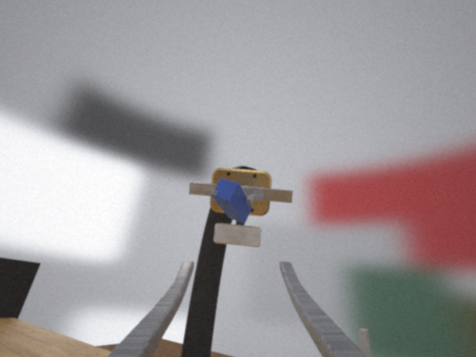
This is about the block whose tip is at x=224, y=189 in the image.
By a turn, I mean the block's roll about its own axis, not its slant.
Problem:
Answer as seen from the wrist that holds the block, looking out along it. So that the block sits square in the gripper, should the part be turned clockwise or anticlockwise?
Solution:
Clockwise
